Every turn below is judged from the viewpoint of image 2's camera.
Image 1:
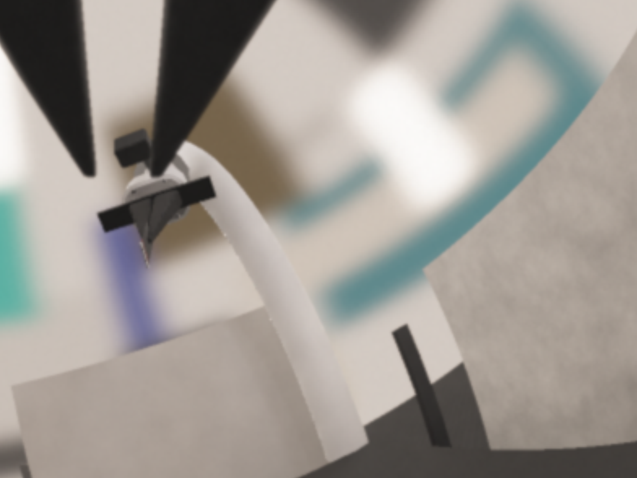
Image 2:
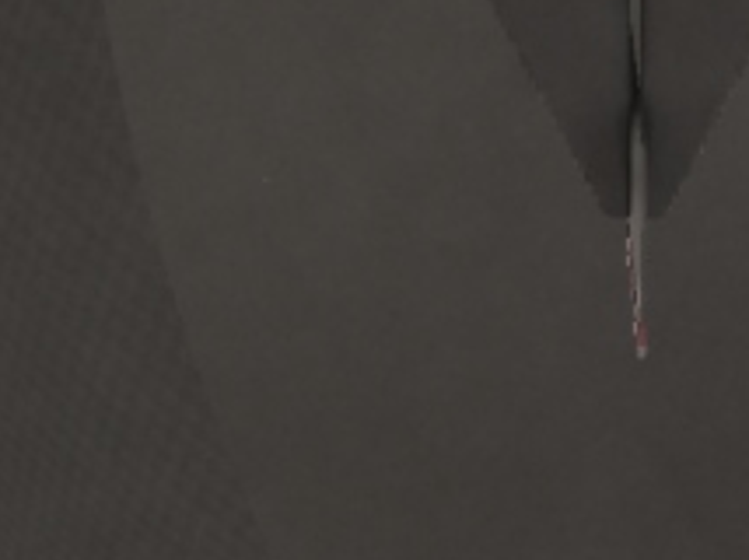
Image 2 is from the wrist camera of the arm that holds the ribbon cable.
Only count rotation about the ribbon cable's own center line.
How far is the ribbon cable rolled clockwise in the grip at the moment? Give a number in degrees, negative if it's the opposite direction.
-5

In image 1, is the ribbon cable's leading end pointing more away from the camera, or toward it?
toward

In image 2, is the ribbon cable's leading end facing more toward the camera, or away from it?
away
